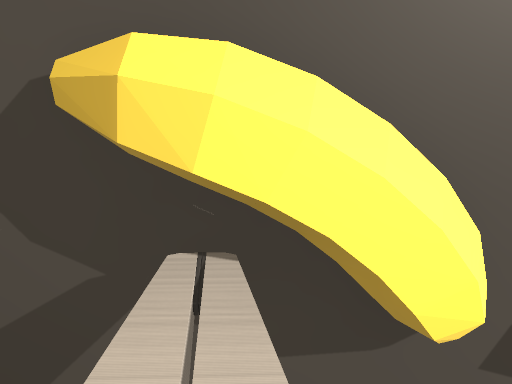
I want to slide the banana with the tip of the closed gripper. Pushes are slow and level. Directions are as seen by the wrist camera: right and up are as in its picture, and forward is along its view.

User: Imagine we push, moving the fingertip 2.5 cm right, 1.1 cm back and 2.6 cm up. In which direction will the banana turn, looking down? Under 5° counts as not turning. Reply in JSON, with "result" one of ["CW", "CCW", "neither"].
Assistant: {"result": "CW"}

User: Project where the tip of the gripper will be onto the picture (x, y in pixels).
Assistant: (301, 156)
